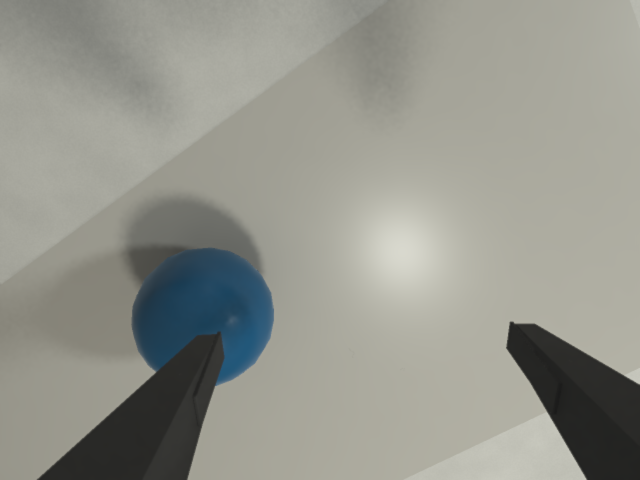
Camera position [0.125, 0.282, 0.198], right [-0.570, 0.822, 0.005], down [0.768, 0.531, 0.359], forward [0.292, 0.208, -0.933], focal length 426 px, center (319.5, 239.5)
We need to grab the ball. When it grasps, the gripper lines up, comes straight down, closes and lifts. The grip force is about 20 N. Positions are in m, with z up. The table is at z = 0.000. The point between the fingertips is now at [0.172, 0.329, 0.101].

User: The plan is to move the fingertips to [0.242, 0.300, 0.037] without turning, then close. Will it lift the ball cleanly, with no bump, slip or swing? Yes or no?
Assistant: Yes

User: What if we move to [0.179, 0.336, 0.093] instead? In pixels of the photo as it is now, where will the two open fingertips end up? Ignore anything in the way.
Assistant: [236, 355] and [496, 346]

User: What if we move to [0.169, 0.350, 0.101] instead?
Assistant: [294, 372] and [571, 363]

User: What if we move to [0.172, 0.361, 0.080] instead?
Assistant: [319, 351] and [550, 343]

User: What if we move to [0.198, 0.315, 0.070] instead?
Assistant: [167, 324] and [385, 317]
